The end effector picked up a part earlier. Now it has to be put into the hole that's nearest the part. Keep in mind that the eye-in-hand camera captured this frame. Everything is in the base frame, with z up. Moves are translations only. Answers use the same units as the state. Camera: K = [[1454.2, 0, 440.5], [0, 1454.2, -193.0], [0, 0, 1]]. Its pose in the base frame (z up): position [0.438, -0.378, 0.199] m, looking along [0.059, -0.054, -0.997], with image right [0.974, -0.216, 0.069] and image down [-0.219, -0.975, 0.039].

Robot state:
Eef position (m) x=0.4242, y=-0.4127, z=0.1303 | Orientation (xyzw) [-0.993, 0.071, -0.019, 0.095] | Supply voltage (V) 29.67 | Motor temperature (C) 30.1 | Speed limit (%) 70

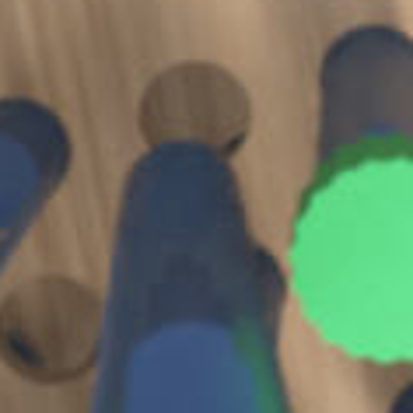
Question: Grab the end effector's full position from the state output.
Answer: x=0.4242, y=-0.4127, z=0.1303
